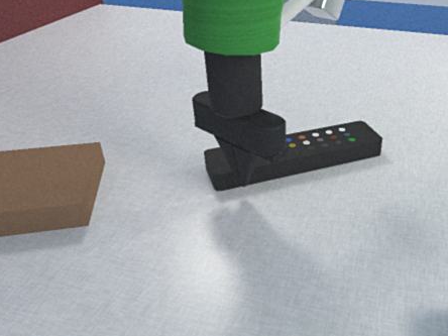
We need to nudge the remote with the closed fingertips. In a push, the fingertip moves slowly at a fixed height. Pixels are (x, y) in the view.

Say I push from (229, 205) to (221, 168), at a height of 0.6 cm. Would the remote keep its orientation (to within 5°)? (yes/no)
no
